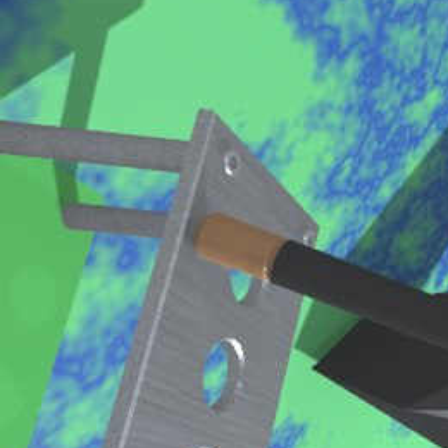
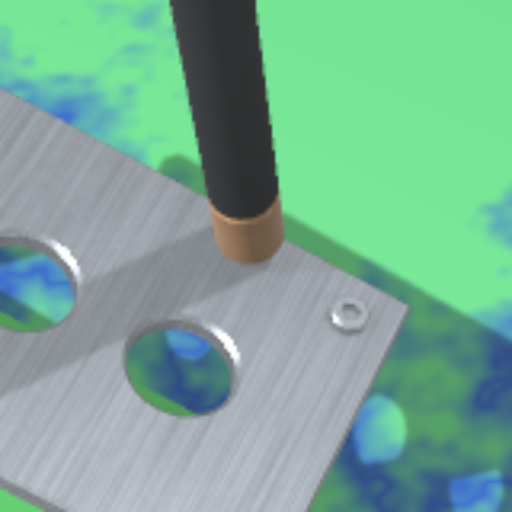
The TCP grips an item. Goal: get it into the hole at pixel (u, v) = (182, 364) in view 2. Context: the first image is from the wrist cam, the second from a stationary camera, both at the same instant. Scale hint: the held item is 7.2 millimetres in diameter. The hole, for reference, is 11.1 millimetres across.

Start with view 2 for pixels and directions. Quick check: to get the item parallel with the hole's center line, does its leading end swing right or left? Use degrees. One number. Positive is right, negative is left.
-14

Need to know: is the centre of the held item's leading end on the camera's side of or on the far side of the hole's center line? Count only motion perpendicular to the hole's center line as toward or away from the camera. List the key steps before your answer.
View 2: leading end at [250, 237], hole at [182, 364]
View 1: leading end at [202, 231], hole at [250, 271]
Let g be the gap along the axis, d the offset away from view 2's camera, and s the offset to the right in view 2
s ≈ 1.3 mm
In view 2 it looks 14.9 mm out along the axis: 0.54 g + 0.84 d = 14.9
In view 1 it looks -6.4 mm out along the axis: 0.89 g - 0.44 d + 0.1 s = -6.4
Solving: g = 1.1 mm, d = 17.0 mm
Final answer: Far side

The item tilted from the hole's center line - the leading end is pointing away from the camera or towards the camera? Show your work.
Leading end at [250, 237]
30 mm back along its center line: [227, 91]
If it were straight, that would be at [326, 58]
The difference has a component of 58.9 px towards the camera
At about 8.41 px/mm, that's 58.9 / 8.41 = 7.0 mm
Its tail end leans asin(7.0 / 30) = 13° that way, so its leading end points away from the camera
Final answer: Away
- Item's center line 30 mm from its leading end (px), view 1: [406, 308]
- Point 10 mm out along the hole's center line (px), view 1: [312, 277]
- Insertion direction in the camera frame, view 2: [-0.31, 0.43, 0.85]
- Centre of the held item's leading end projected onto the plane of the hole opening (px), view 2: [248, 242]
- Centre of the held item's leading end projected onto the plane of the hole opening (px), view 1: [195, 230]

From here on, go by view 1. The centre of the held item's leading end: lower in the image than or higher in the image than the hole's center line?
Higher

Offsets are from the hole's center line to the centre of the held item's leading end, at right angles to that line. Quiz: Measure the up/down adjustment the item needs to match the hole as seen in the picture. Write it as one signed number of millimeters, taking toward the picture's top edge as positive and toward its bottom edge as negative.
-5.5 mm

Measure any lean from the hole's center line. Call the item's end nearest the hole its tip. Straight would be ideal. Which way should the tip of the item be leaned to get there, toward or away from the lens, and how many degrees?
Away from the lens, 10°

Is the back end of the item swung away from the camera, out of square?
Yes
